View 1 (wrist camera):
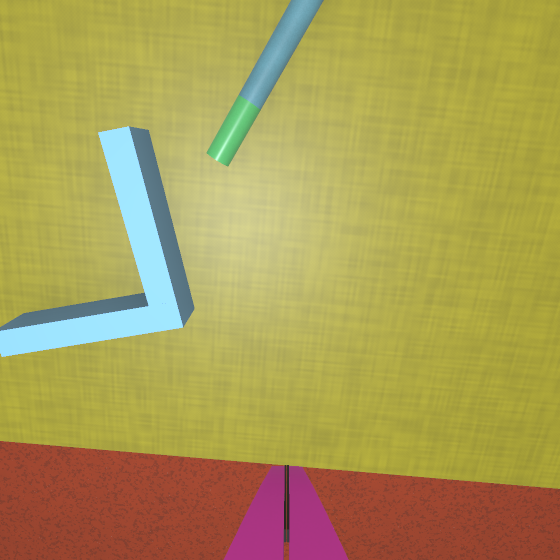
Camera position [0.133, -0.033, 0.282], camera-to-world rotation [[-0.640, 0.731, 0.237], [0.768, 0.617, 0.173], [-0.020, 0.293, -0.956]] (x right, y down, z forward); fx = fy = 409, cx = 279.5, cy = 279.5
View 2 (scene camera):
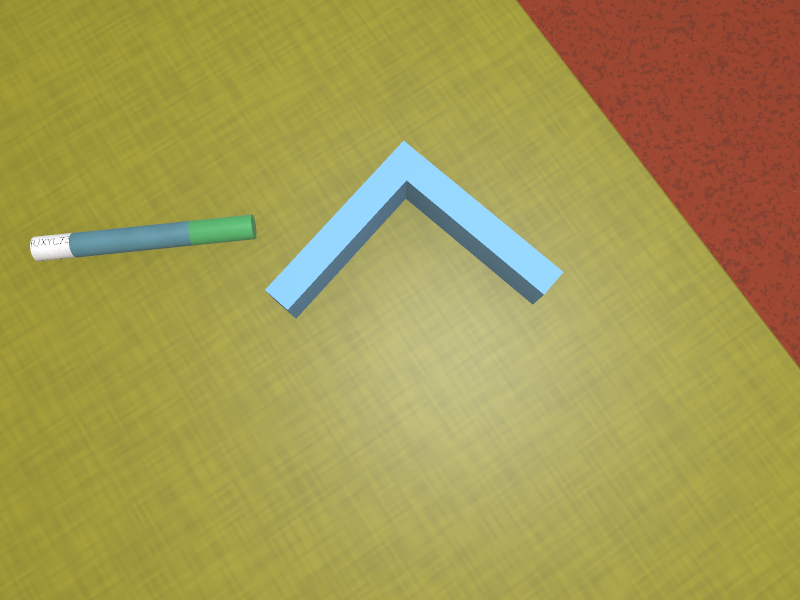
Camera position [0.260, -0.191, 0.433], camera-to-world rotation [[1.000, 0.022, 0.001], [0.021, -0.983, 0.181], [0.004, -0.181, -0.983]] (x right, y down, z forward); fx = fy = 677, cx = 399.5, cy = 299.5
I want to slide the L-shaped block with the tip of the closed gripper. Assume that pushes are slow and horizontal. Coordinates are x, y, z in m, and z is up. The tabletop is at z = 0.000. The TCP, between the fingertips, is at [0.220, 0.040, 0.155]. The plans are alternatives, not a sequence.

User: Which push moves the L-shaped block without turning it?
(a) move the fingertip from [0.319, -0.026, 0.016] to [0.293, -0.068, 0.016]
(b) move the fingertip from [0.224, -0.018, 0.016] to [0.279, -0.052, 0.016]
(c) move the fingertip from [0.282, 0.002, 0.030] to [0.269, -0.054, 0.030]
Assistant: (c)

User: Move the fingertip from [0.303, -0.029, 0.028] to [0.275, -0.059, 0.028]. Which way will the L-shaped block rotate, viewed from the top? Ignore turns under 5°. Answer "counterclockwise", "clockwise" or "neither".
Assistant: neither

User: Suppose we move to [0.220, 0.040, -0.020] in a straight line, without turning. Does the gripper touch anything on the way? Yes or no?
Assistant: Yes

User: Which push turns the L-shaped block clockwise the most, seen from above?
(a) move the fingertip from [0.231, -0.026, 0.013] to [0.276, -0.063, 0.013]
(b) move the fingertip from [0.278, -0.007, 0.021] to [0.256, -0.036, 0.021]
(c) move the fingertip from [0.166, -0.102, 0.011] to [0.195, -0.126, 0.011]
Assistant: (a)
